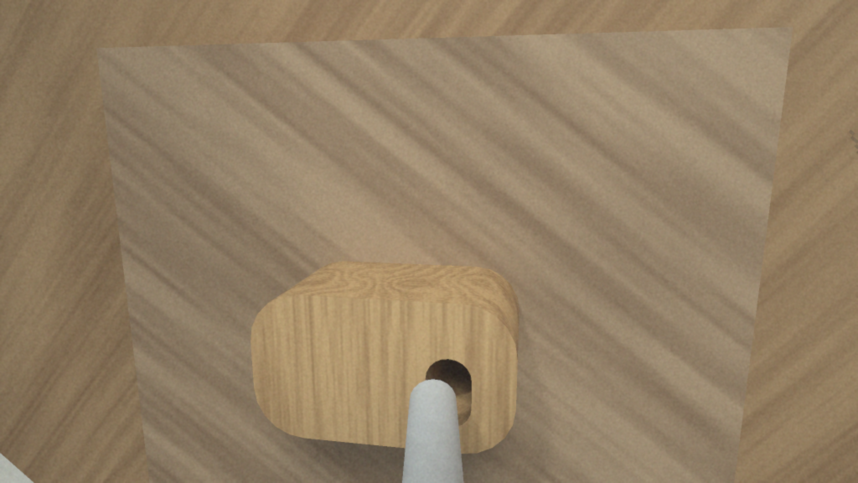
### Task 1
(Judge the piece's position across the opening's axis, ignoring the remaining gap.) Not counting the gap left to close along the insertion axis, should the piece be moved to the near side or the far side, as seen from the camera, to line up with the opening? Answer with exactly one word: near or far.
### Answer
near

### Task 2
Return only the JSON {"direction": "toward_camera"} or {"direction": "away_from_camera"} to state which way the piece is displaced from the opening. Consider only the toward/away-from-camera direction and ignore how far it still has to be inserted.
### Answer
{"direction": "away_from_camera"}

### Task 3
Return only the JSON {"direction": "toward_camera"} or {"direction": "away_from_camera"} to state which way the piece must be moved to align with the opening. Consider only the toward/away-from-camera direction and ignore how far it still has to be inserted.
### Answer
{"direction": "toward_camera"}

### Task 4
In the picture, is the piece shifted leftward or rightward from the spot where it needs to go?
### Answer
It's shifted leftward.

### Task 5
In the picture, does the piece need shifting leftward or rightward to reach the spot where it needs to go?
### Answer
It needs shifting rightward.

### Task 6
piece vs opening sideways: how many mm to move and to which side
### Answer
1.8 mm, right

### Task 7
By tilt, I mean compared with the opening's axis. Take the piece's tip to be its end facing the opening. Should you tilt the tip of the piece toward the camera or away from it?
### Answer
toward

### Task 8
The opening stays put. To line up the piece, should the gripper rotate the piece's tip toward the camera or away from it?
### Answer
Rotate the tip 3° toward the camera.

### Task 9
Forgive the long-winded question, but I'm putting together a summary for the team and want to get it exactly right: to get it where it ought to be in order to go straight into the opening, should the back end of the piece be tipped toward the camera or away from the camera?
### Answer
Away

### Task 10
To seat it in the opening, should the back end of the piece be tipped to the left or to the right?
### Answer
left
